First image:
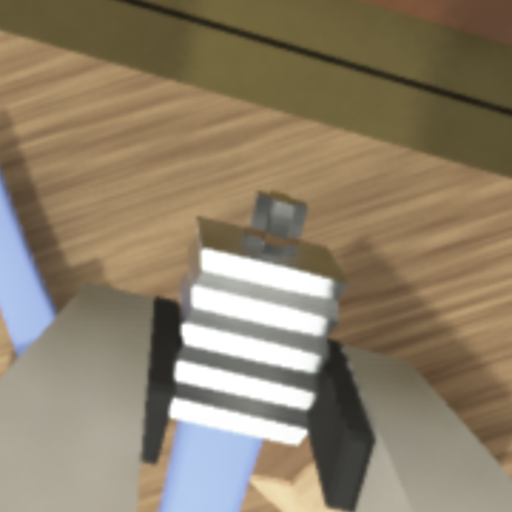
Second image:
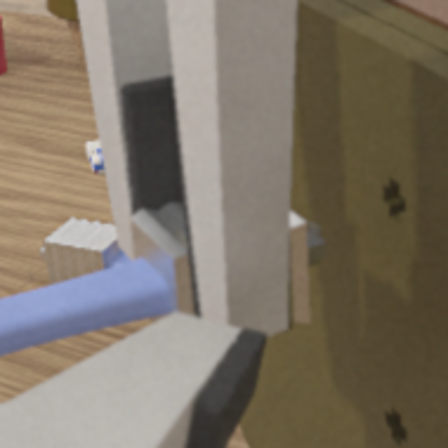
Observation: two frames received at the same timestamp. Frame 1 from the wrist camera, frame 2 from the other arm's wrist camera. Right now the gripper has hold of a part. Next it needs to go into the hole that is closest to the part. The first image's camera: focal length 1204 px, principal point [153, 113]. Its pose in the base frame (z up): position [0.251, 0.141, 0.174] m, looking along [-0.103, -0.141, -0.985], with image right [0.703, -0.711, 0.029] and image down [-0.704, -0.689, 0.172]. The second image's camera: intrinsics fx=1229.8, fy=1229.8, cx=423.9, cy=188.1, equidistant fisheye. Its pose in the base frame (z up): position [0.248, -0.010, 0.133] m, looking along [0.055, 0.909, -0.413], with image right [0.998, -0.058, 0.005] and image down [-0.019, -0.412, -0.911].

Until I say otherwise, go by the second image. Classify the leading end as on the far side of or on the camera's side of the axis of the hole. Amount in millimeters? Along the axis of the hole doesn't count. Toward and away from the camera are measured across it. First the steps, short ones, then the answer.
The second image: leading end at [316, 242], hole at [394, 200]
The first image: leading end at [282, 197], hole at [323, 96]
Let g be the gap along the axis, d the offset away from the second image's camera, and s the offset downward in the second image
s ≈ 2.4 mm
In the second image it looks 9.6 mm out along the axis: 0.89 g + 0.45 d = 9.6
In the first image it looks -0.7 mm across the axis (right is positive): -0.96 d + 0.29 s = -0.7
Solving: g = 10.1 mm, d = 1.5 mm
Answer: Far side, 1.5 mm
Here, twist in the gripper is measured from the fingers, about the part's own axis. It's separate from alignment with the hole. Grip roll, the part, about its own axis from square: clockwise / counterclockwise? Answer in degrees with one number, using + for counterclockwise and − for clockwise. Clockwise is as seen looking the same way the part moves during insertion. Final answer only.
-3
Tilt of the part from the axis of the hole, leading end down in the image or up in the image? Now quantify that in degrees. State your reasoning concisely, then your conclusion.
Leading end at [316, 242]
30 mm back along its center line: [64, 309]
If it were straight, that would be at [61, 307]
The difference has a component of 2.7 px down in the image
At about 9.7 px/mm, that's 2.7 / 9.7 = 0.3 mm
Its back end leans asin(0.3 / 30) = 1° that way, so its leading end points up in the image
Answer: Up, 1°
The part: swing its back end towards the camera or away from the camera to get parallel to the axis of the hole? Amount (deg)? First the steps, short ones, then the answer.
If it were straight, the part would be seen about 67° from end-on
It's seen about 64° from end-on
Its back end leans 67 - 64 = 3° towards the camera, so its leading end points away from the camera
Answer: Away, 3°
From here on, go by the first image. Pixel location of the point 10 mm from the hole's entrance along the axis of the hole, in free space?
[288, 206]
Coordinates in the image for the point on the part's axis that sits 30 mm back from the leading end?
[199, 507]
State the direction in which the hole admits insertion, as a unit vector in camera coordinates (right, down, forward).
[0.28, -0.95, -0.16]
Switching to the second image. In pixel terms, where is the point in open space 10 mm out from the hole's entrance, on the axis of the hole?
[316, 219]
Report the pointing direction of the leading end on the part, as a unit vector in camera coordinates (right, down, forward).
[0.83, -0.21, 0.52]
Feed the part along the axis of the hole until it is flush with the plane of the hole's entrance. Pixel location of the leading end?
[393, 222]
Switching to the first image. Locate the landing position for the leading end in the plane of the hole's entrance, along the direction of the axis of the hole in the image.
[316, 90]
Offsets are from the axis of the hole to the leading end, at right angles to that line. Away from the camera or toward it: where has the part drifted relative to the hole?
Away from it
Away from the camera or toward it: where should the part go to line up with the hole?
Toward it
